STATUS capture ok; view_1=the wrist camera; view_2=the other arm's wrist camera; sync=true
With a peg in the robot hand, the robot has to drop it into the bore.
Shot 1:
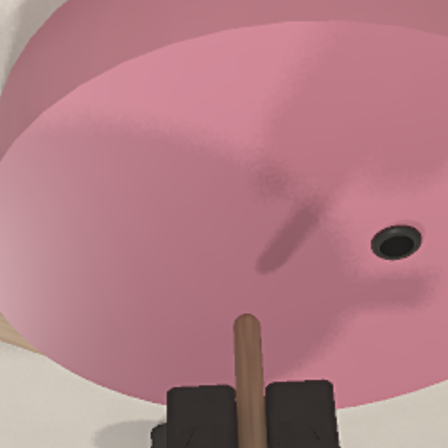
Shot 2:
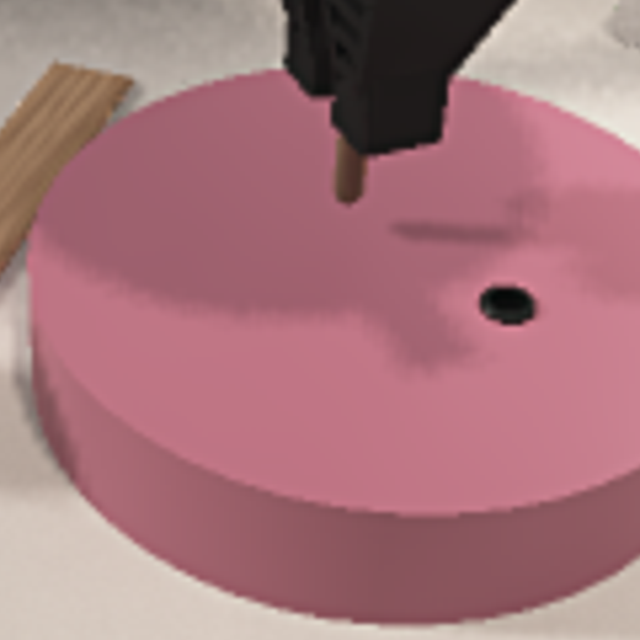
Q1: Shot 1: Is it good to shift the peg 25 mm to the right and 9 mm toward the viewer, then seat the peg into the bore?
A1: Yes. It's already straight, so go ahead.
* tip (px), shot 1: (246,315)
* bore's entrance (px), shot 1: (396,246)
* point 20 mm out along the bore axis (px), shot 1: (417,359)
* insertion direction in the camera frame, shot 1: [-0.06, -0.85, 0.52]
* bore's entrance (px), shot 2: (508,300)
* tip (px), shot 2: (347,201)
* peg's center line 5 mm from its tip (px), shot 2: (350,171)
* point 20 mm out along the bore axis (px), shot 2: (530,176)
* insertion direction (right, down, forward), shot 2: [-0.11, 0.79, 0.60]
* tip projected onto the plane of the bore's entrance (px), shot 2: (345,220)
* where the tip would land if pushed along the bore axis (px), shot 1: (245,299)
